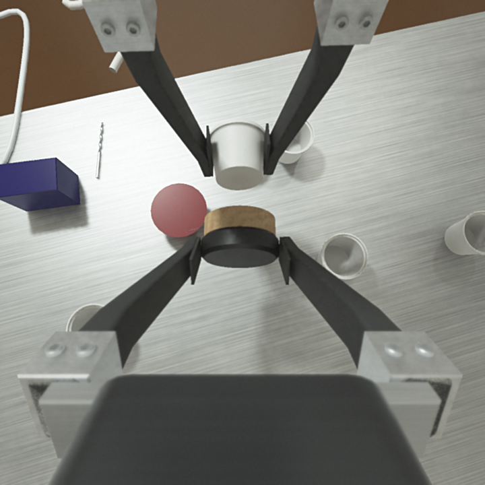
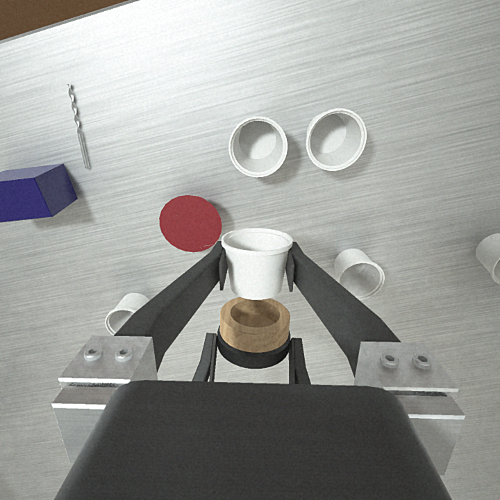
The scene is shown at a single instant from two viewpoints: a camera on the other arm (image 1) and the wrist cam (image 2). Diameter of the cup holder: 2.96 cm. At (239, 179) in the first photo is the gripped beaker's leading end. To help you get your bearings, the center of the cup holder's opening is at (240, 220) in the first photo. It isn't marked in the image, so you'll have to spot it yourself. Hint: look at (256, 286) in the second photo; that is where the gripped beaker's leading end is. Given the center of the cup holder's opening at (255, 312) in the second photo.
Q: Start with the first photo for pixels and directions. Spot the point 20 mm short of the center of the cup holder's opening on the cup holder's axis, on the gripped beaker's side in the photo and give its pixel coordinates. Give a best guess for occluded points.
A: (240, 190)

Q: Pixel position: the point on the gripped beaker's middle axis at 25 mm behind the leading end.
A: (237, 143)

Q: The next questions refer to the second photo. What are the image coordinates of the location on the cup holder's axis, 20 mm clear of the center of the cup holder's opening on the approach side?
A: (257, 282)

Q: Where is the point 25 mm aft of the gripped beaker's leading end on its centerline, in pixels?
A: (256, 243)

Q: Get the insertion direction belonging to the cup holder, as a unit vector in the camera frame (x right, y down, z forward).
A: [-0.04, 0.93, 0.37]

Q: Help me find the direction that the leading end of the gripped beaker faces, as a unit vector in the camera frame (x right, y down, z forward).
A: [0.00, 0.93, 0.37]

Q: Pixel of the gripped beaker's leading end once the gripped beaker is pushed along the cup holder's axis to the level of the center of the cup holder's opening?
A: (254, 321)

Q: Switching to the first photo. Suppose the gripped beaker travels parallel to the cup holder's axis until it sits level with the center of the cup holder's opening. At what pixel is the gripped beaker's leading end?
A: (239, 214)

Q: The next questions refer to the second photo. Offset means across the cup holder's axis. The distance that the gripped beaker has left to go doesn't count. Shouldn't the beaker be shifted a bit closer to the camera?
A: No

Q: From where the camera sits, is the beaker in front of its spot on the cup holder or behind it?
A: in front
